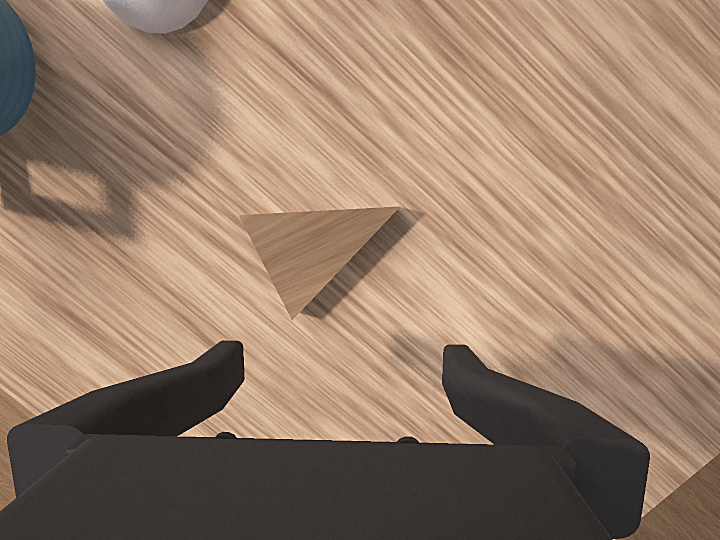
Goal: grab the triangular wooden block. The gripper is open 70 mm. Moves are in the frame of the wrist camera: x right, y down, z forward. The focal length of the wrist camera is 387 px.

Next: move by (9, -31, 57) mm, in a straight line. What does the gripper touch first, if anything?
The triangular wooden block

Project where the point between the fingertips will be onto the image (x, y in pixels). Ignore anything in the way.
(366, 274)

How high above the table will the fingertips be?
4 mm
